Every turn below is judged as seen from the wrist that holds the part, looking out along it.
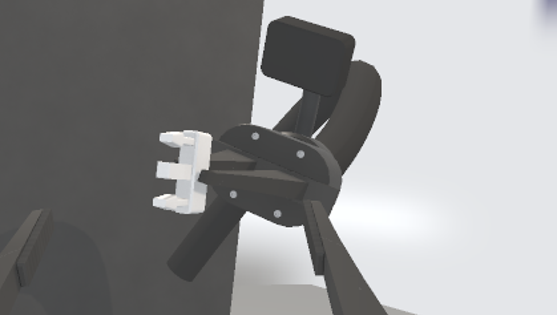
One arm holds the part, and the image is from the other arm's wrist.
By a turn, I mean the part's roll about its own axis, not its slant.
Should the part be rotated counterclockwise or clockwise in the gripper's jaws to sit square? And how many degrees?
Counterclockwise, 16.1°
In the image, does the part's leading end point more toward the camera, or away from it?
Toward
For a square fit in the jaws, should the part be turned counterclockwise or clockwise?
Counterclockwise
